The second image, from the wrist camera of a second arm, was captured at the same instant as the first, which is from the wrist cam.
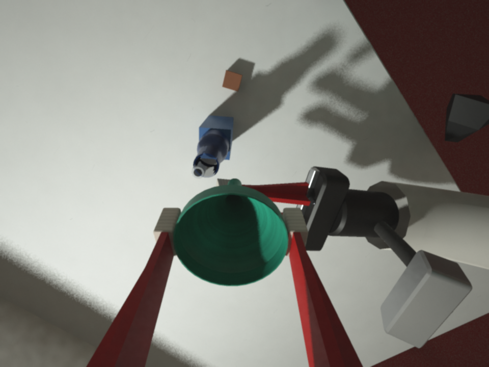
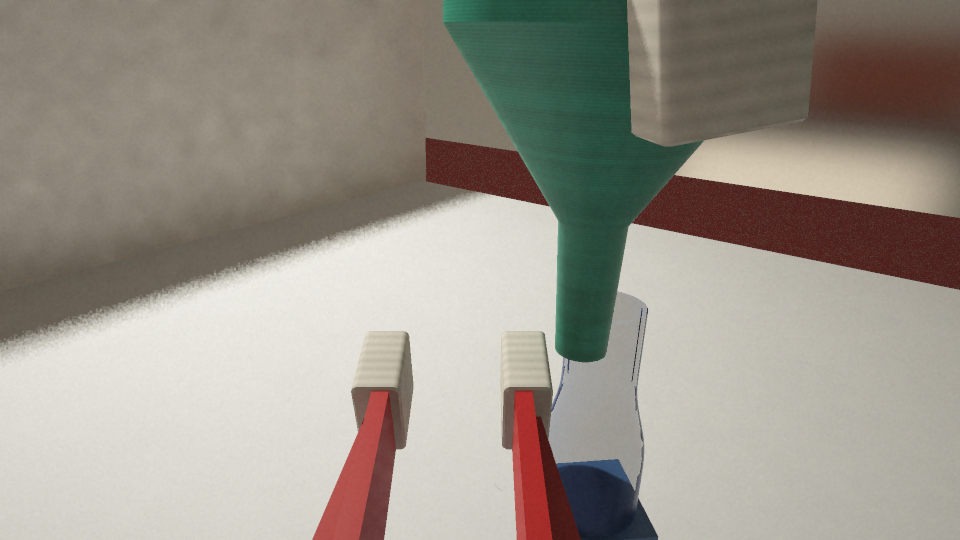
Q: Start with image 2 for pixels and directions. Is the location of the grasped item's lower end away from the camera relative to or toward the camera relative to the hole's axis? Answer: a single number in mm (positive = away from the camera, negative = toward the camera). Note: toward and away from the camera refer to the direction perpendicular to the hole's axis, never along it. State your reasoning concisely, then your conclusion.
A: Image 2: tip at (580,349), hole at (607,305)
Image 1: tip at (234,184), hole at (206,165)
Let g be the gap along the axis, d the offset away from image 2's camera, and s the offset to the right in image 2
s ≈ -5.5 mm
In image 2 it looks -10.8 mm out along the axis: 0.91 g + 0.41 d + 0.01 s = -10.8
In image 1 it looks 28.3 mm across the axis (right is positive): -1.0 d + 0.02 s = 28.3
Solving: g = 1.0 mm, d = -28.4 mm
Answer: -28.4
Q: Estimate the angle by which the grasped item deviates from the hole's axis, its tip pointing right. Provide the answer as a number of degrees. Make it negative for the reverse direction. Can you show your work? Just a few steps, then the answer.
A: Tip at (580,349)
50 mm back along its center line: (602,129)
If it were straight, that would be at (602,129)
The difference has a component of 0.0 px right
At about 5.1 px/mm, that's 0.0 / 5.1 = 0.0 mm
Its rear end leans asin(0.0 / 50) = 0° that way
Answer: 0
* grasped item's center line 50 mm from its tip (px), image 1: (232,216)
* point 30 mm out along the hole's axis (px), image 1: (200,180)
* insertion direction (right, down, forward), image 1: [0.00, -0.41, 0.91]
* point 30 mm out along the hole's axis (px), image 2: (619,198)
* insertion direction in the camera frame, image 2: [-0.02, 0.93, 0.37]
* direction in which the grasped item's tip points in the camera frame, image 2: [-0.02, 0.93, 0.37]
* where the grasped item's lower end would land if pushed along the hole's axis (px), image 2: (580,353)
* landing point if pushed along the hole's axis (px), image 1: (234,184)
